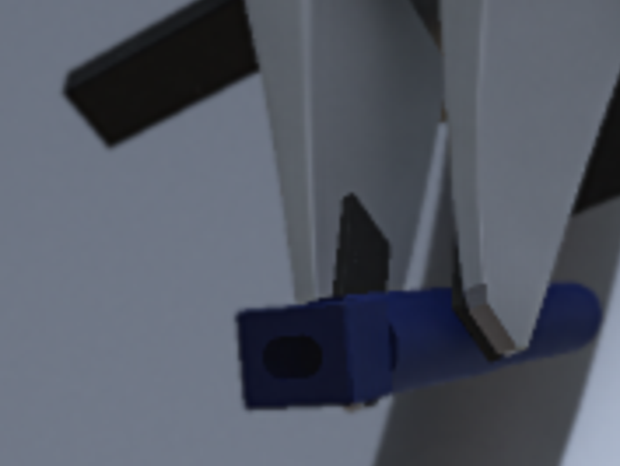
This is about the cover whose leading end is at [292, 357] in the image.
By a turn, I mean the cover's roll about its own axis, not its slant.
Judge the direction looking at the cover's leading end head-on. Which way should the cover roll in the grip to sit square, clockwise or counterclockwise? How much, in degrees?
counterclockwise, 15.6 deg
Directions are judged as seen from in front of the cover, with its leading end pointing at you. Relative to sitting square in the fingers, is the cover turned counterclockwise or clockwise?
clockwise
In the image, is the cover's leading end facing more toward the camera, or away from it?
toward
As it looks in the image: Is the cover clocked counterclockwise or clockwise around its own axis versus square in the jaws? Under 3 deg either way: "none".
clockwise
